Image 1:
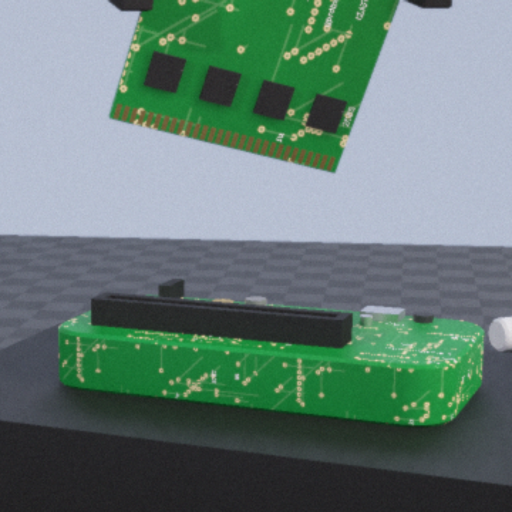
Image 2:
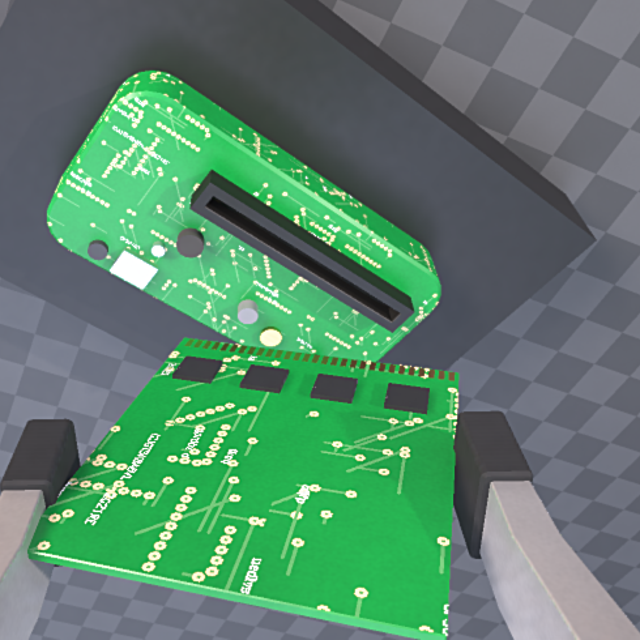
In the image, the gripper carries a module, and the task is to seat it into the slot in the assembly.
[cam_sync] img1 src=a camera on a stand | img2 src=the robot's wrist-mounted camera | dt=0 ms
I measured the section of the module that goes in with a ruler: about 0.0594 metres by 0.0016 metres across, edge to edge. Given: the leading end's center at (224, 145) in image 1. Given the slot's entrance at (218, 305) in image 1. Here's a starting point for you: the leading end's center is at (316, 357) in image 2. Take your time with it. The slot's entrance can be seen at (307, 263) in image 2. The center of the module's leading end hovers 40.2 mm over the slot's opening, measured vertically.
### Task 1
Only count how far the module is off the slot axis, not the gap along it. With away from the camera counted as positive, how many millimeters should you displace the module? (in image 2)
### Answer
2.9 mm

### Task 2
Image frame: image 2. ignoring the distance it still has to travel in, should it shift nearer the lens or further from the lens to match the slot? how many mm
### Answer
further from the lens, 2.9 mm

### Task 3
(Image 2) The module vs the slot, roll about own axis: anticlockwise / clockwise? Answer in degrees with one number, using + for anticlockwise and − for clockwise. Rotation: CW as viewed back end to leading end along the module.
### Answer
37

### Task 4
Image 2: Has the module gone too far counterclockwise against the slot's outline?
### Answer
Yes

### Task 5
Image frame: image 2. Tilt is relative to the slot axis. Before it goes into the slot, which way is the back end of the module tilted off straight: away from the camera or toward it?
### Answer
The back end is tilted 15° toward the camera.

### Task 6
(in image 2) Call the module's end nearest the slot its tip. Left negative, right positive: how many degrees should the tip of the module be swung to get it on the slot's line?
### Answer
-13°
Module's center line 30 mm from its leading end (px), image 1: (264, 27)
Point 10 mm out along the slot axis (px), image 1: (218, 266)
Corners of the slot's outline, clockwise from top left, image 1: (105, 297), (110, 294), (338, 314), (334, 317)
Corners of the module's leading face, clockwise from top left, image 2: (188, 337), (454, 371), (453, 378), (188, 344)
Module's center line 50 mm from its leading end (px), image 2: (255, 501)
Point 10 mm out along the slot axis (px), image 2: (310, 285)
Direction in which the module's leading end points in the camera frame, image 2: [0.25, -0.37, 0.89]
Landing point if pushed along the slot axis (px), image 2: (306, 254)
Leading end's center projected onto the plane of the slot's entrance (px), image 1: (223, 307)

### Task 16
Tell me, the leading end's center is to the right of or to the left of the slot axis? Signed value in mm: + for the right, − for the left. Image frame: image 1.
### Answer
1.3

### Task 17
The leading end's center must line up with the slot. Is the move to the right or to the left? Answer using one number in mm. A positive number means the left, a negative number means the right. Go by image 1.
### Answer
1.3
